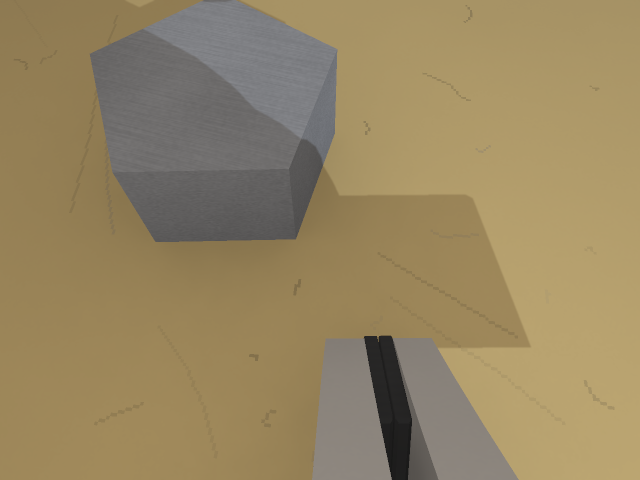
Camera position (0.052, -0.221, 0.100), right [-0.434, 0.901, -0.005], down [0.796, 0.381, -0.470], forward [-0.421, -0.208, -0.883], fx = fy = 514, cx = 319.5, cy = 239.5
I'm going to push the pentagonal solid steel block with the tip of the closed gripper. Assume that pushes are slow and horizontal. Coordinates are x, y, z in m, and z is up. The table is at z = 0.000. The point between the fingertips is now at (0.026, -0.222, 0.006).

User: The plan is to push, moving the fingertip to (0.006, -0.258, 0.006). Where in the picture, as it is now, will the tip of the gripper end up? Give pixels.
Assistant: (258, 207)

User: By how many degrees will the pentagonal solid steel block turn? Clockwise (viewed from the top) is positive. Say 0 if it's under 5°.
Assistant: 0
